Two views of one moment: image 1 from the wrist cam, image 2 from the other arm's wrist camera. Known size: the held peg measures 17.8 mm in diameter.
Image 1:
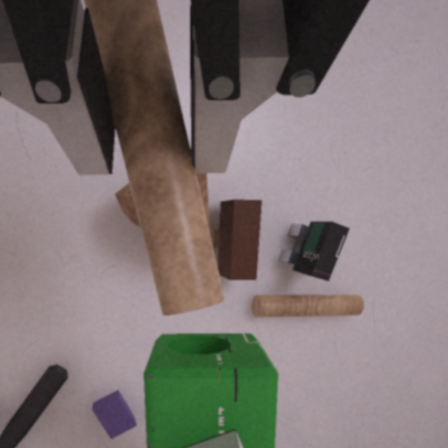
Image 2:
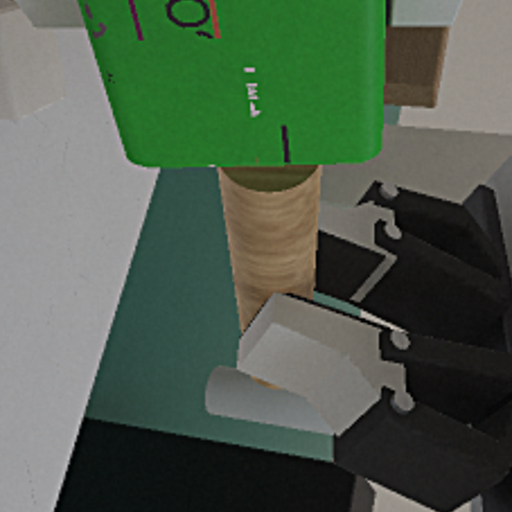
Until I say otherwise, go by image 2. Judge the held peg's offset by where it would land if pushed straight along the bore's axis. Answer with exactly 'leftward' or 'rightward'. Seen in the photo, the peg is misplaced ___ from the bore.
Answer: rightward

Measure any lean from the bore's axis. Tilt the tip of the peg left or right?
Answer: Left

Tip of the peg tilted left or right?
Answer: Right

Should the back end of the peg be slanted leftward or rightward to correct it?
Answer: It should be slanted rightward.

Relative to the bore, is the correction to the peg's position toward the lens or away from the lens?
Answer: Toward the lens

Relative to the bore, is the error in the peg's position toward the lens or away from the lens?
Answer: Away from the lens

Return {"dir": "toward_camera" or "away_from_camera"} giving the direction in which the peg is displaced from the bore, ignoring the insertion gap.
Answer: {"dir": "away_from_camera"}

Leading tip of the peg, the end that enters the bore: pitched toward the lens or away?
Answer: Toward the lens
